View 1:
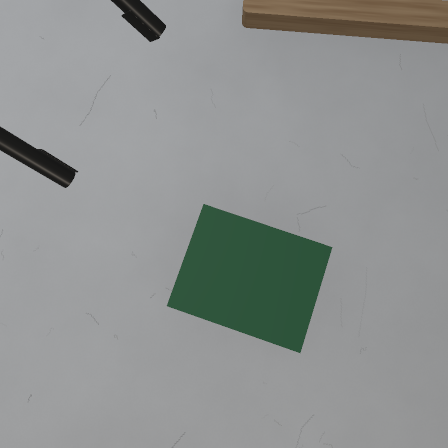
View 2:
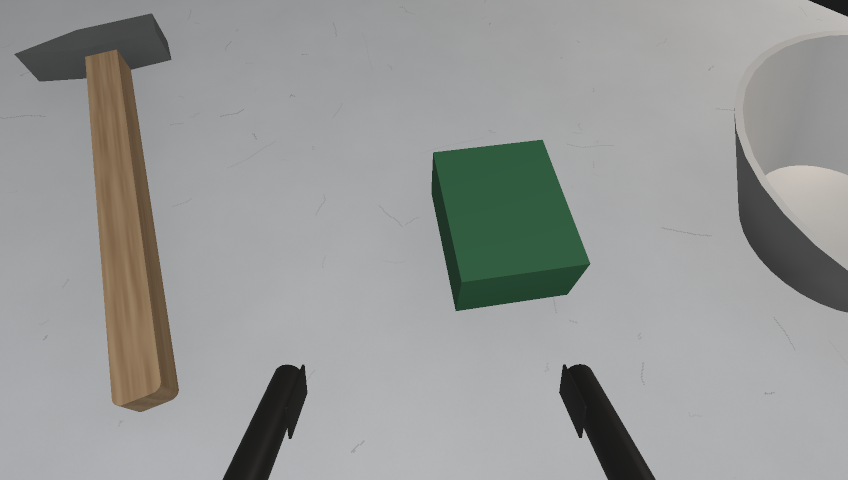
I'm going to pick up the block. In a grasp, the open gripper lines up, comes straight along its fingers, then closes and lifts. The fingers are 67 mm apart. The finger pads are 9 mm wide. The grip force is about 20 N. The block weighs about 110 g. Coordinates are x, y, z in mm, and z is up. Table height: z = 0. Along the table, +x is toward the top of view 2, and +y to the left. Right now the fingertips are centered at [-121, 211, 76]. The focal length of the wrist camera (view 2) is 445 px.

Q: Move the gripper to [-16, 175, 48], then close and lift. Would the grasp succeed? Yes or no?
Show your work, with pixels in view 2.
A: Open fingertips: [434, 146] and [587, 147]
Their height above the table: 48 mm
Way in: clear.
Between the pads: nothing. They close 15 mm to the side of it.
Answer: No

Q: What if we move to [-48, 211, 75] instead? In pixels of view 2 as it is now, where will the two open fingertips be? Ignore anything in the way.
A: [334, 164] and [528, 165]

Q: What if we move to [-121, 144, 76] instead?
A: [560, 379] and [812, 379]

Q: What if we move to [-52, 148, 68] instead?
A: [513, 187] and [701, 188]

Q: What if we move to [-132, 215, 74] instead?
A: [283, 426] and [546, 425]

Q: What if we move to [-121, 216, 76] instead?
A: [287, 378] and [541, 378]

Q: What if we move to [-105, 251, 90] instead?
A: [142, 302] and [407, 302]

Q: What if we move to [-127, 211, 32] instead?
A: [331, 426] and [527, 425]

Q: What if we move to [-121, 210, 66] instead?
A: [314, 386] and [551, 386]
